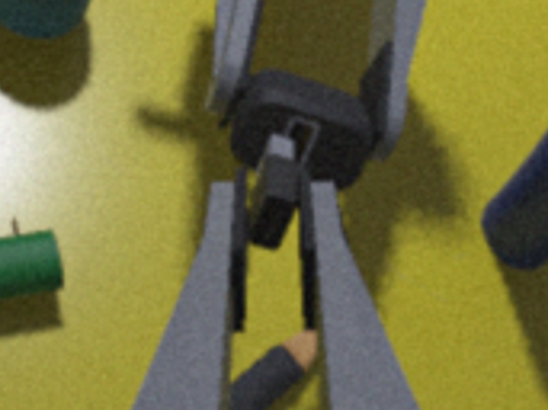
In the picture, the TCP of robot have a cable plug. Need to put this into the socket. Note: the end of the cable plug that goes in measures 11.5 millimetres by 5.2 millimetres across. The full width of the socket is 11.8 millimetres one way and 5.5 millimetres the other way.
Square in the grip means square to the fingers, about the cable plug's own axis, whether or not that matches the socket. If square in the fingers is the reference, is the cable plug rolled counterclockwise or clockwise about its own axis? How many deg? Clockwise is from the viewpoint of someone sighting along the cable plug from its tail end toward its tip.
clockwise, 20°
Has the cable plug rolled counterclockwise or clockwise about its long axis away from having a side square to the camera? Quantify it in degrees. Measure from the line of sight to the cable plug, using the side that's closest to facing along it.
clockwise, 19°
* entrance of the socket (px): (296, 144)
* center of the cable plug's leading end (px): (274, 157)
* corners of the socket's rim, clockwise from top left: (294, 119), (315, 127), (297, 168), (276, 161)
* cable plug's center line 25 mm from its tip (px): (272, 213)
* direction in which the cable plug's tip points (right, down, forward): [0.02, -0.32, 0.95]
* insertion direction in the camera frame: [0.01, -0.31, 0.95]
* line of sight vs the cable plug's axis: 28°
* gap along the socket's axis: 7.4 mm
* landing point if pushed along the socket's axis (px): (274, 143)
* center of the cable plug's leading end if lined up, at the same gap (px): (296, 158)
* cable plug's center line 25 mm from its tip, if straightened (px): (274, 212)
